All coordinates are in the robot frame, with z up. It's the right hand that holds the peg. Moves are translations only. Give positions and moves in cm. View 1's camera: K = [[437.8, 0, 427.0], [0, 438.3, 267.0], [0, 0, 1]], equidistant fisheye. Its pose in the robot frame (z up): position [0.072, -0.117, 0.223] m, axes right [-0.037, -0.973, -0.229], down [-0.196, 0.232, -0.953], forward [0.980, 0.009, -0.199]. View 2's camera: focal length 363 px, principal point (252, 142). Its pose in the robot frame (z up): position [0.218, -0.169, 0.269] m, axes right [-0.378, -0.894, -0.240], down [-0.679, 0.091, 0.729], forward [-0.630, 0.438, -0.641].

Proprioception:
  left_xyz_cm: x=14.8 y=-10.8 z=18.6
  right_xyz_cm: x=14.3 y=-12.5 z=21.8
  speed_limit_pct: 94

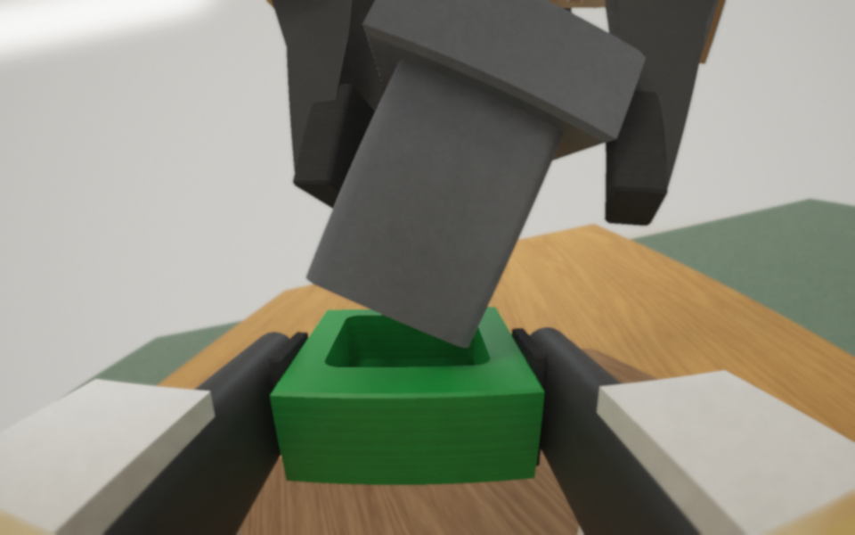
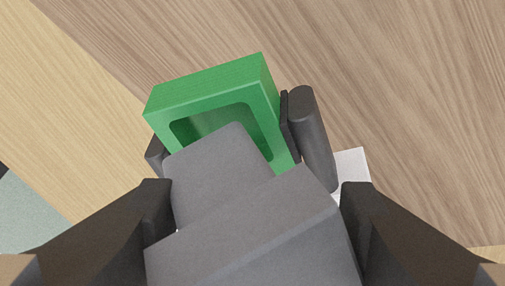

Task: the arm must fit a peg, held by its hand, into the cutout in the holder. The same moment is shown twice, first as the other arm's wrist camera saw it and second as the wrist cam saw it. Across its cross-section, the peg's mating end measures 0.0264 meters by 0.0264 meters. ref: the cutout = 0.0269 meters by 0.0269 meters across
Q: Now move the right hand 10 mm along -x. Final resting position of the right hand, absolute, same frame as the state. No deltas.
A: x=13.3 y=-12.5 z=21.8
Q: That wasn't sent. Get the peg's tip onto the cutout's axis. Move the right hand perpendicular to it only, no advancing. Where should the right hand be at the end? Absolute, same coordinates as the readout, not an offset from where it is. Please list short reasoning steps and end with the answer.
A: Now at x=14.3 y=-12.5 z=21.8
Move by x=0.3 y=-0.2 z=-0.1
x: 14.3 + 0.3 = 14.6
y: -12.5 - 0.2 = -12.7
z: 21.8 - 0.1 = 21.7
Answer: x=14.6 y=-12.7 z=21.7
